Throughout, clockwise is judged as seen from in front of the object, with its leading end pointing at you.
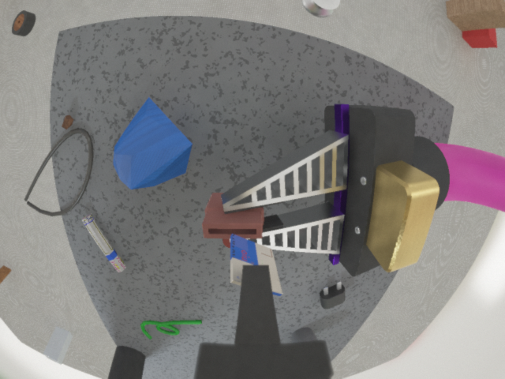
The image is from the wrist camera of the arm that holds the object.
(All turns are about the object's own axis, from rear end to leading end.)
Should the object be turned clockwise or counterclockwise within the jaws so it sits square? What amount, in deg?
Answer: clockwise, 29°
